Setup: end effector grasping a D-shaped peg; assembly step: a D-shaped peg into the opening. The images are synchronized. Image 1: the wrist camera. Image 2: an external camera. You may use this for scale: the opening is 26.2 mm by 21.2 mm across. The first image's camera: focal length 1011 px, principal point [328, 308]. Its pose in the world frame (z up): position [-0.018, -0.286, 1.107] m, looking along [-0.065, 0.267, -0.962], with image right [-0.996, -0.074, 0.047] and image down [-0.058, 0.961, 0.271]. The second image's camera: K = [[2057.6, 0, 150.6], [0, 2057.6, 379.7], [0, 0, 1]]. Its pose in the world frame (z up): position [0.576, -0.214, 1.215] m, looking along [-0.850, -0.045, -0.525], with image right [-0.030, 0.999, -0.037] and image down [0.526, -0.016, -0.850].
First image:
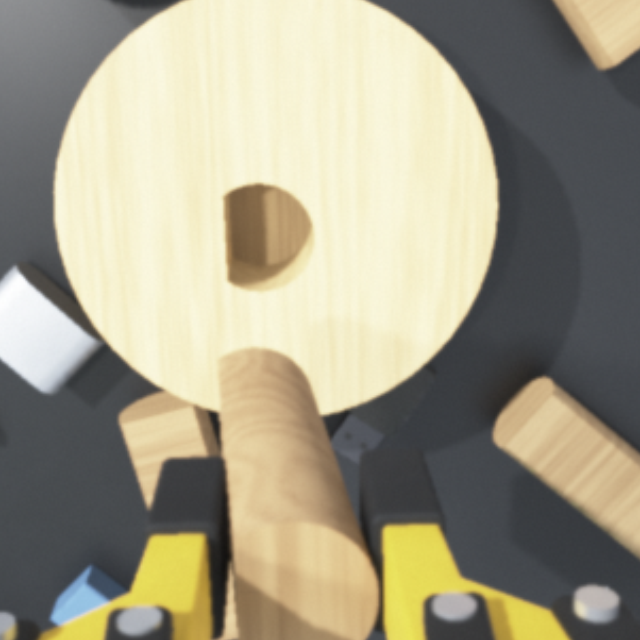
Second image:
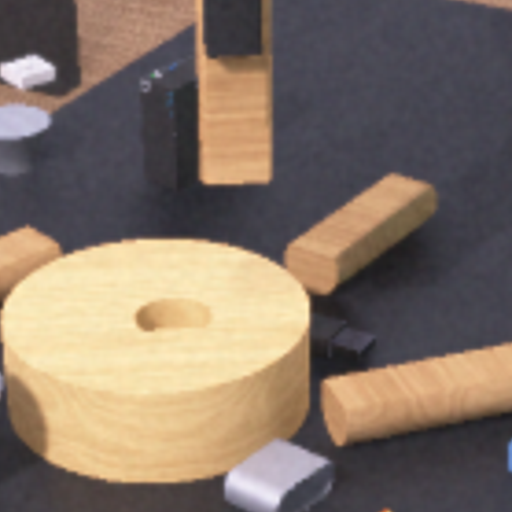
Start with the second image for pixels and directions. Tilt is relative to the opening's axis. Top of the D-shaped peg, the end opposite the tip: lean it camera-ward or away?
Camera-ward
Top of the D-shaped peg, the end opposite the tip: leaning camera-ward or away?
Away
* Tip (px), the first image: [254, 403]
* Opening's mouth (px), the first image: [259, 238]
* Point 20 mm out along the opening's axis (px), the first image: [257, 257]
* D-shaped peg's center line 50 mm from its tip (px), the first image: [275, 527]
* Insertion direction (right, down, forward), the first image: [-0.05, -0.27, 0.96]
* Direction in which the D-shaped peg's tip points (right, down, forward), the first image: [-0.13, -0.27, 0.95]
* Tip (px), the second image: [236, 175]
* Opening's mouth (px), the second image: [173, 317]
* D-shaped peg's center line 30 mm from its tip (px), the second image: [235, 86]
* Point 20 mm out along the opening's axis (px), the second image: [171, 264]
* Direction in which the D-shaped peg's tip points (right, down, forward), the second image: [0.04, 0.89, 0.45]
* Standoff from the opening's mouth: 50.9 mm
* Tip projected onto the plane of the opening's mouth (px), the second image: [239, 314]
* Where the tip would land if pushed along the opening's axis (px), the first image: [259, 327]
